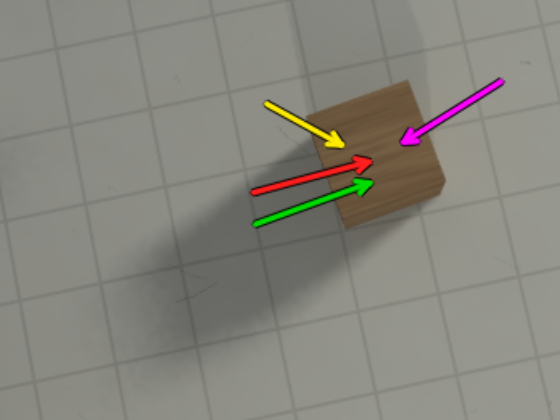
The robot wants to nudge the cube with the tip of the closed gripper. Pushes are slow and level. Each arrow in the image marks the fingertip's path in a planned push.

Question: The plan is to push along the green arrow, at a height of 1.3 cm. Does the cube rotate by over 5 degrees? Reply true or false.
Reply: true
